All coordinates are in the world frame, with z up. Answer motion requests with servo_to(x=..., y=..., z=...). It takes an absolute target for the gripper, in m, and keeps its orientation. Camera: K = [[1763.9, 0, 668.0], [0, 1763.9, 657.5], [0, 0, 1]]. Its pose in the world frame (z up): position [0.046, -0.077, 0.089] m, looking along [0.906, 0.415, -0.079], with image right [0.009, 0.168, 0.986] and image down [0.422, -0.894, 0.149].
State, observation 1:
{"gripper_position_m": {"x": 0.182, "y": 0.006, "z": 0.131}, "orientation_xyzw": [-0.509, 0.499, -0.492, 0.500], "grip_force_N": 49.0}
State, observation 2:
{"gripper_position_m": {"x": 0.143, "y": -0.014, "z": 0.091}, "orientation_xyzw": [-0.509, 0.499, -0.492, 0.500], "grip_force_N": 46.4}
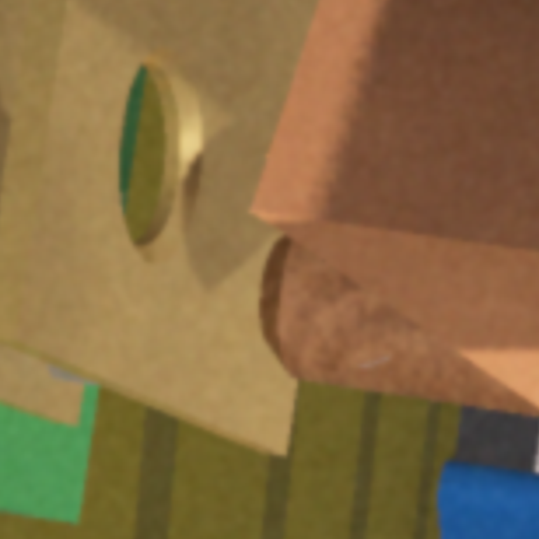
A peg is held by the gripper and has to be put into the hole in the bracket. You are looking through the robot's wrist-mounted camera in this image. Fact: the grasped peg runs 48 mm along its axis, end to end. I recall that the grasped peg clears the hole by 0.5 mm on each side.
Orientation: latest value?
[-0.509, 0.499, -0.492, 0.500]

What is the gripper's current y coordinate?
-0.014

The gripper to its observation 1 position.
servo_to(x=0.182, y=0.006, z=0.131)

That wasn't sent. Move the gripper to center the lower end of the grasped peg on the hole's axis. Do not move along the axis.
servo_to(x=0.140, y=-0.007, z=0.091)
